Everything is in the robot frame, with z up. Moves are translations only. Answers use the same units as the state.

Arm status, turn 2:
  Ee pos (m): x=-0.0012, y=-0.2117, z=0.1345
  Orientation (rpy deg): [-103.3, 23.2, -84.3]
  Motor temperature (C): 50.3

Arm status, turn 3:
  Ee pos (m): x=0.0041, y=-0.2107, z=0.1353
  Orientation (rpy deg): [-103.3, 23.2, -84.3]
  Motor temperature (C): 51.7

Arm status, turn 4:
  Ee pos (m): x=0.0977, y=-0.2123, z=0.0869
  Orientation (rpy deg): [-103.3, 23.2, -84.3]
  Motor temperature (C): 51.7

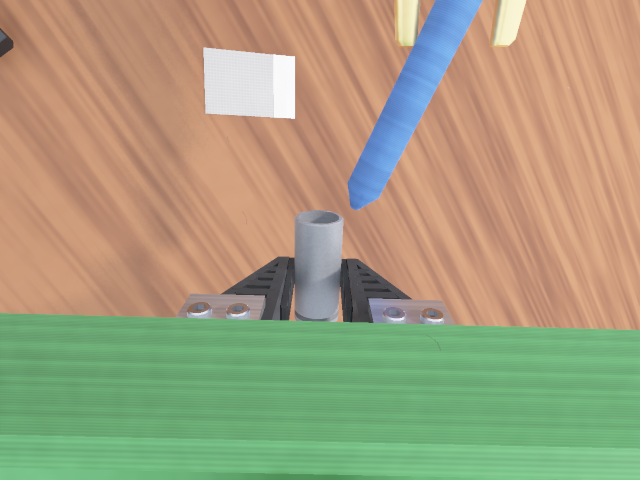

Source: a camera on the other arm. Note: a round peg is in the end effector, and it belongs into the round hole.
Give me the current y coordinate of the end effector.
-0.2123
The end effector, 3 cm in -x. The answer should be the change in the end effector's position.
x=-0.0300, y=0.0000, z=0.0000
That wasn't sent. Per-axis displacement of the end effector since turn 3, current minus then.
x=0.0936, y=-0.0016, z=-0.0484
